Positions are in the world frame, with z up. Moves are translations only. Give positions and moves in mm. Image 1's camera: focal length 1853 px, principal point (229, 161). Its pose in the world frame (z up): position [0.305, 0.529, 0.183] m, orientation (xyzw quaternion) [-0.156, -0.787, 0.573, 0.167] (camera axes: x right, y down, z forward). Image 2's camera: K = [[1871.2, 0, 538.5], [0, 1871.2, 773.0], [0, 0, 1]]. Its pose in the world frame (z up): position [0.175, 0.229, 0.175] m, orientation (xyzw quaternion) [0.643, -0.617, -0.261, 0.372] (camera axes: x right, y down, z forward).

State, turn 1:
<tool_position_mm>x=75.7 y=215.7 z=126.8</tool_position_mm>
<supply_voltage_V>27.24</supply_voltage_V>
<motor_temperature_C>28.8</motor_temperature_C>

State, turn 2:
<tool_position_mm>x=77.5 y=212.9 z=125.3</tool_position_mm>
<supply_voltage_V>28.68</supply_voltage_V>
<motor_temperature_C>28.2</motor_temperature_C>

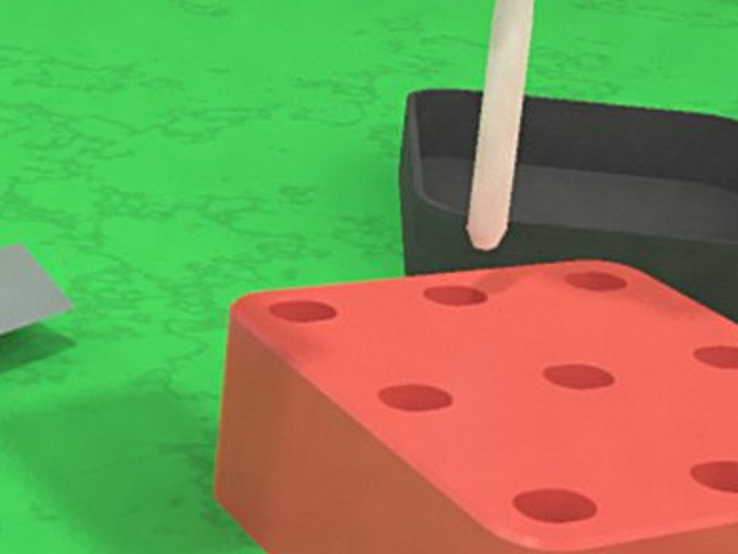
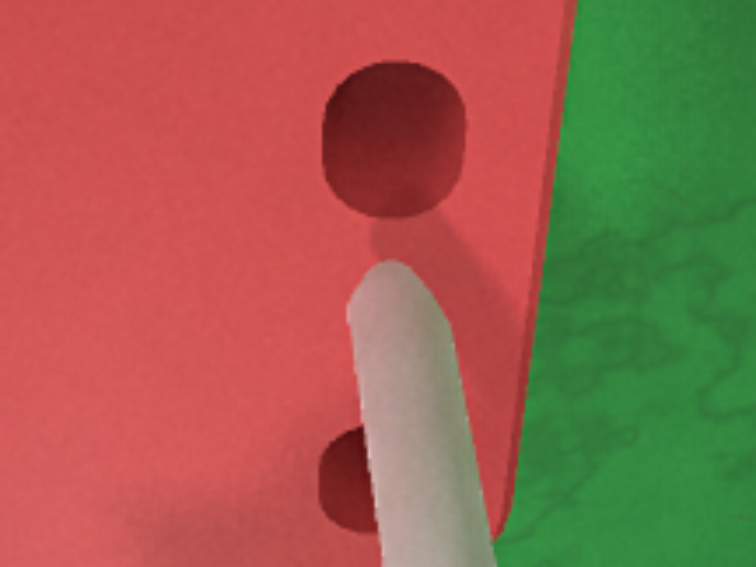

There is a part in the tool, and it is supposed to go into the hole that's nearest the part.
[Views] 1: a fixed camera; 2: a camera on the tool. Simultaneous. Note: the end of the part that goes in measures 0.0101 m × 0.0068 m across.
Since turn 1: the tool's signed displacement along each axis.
x=1.8 y=-2.8 z=-1.5
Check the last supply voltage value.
28.68 V
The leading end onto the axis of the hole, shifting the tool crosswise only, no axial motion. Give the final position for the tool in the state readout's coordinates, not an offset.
x=83.1 y=212.3 z=125.3
